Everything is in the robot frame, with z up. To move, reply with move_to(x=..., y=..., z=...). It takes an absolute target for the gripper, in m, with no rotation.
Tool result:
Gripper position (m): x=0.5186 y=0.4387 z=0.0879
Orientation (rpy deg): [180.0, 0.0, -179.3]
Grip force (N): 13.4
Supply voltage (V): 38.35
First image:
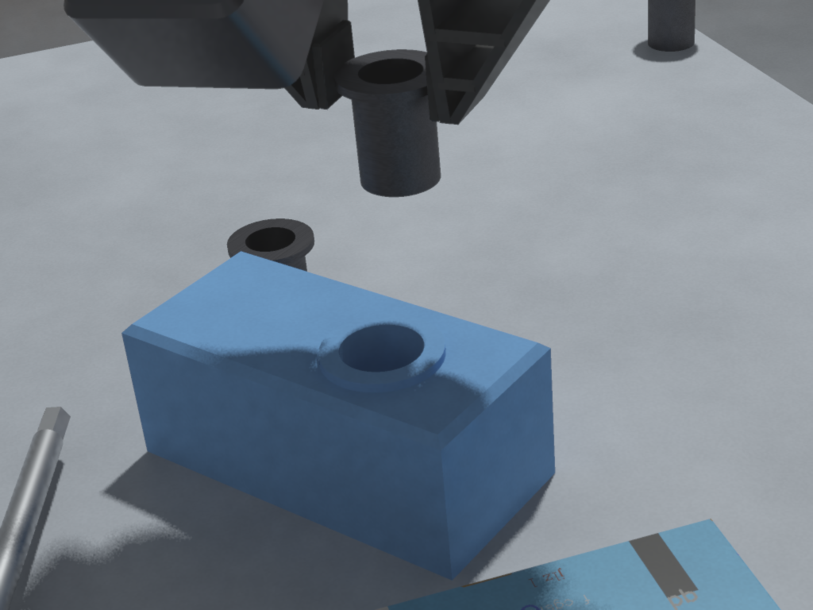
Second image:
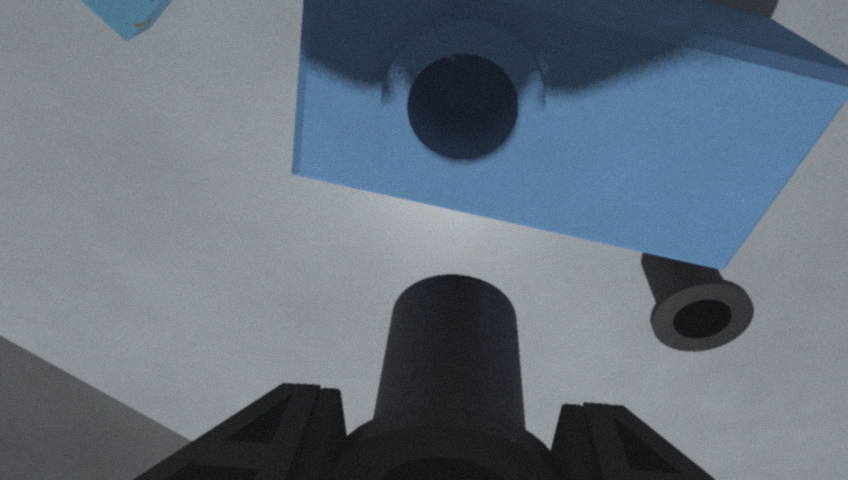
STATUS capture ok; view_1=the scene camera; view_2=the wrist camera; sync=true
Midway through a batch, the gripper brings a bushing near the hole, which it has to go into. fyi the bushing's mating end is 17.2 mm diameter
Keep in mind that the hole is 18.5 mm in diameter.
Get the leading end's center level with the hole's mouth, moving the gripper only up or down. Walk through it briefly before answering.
Now at x=0.5186 y=0.4387 z=0.0879
Move by x=0.0000 y=0.0000 z=-0.0320
x: 0.5186 + 0.0000 = 0.5186
y: 0.4387 + 0.0000 = 0.4387
z: 0.0879 - 0.0320 = 0.0559
=> move_to(x=0.5186, y=0.4387, z=0.0559)
